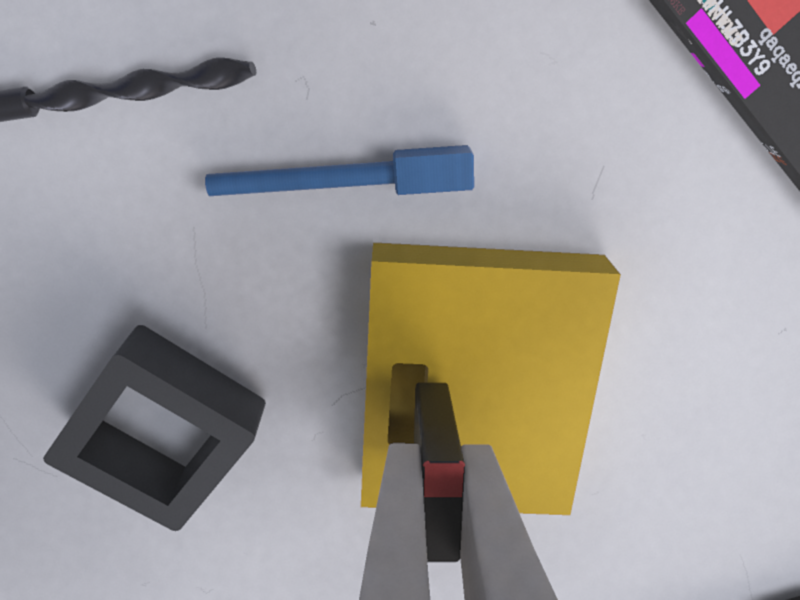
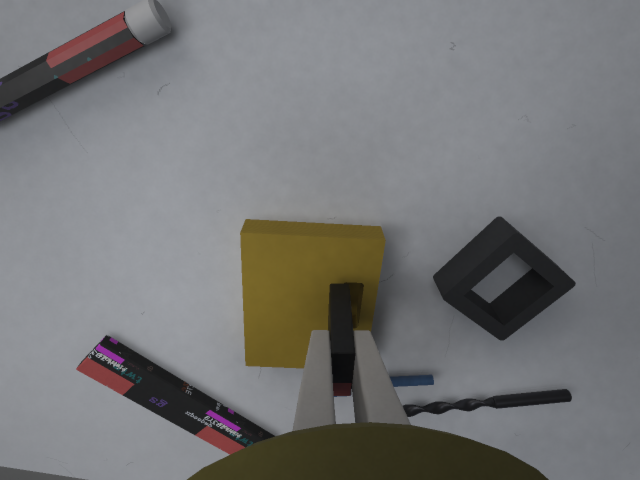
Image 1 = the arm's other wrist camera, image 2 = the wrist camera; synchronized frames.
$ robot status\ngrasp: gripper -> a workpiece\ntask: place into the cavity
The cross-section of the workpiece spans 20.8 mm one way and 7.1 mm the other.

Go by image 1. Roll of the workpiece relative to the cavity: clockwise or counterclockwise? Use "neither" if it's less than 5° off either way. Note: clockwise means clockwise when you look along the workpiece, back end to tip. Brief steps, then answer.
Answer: Across its tip, its midline runs from (414, 425) to (446, 425)
Matched to the cavity, that would run from (414, 424) to (446, 425)
So it's rolled about 2° counterclockwise
=> neither
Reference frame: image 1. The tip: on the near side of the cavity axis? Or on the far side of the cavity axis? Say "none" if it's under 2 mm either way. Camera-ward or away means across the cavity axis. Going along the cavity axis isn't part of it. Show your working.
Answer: Image 1: tip at (430, 425), cavity at (407, 406)
Image 2: tip at (338, 304), cavity at (350, 306)
Let g be the gap along the axis, d the offset away from image 1's camera, and s the offset to the right in image 1
s ≈ 4.8 mm
In image 1 it looks 4.3 mm out along the axis: 0.55 g + 0.83 d - 0.02 s = 4.3
In image 2 it looks -1.1 mm out along the axis: 0.61 g - 0.79 d - 0.06 s = -1.1
Solving: g = 3.0 mm, d = 3.3 mm
=> far side
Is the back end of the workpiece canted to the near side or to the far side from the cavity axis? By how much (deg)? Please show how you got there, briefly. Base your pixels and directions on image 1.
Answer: If it were straight, the workpiece would be seen about 35° from end-on
It's seen about 29° from end-on
Its back end leans 35 - 29 = 6° to the near side, so its tip points to the far side
=> near side, 6°
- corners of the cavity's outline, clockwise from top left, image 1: (392, 362), (429, 364), (421, 446), (387, 445)
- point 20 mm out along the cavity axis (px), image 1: (409, 464)
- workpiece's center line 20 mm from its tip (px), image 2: (340, 346)
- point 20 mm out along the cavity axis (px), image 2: (355, 342)
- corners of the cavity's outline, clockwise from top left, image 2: (343, 282), (364, 283), (358, 328), (338, 327)
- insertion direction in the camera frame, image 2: [0.00, -0.47, 0.88]
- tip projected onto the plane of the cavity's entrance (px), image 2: (337, 299)
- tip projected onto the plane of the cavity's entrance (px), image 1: (429, 417)
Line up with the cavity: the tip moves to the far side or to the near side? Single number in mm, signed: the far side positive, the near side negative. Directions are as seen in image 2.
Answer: +3.5
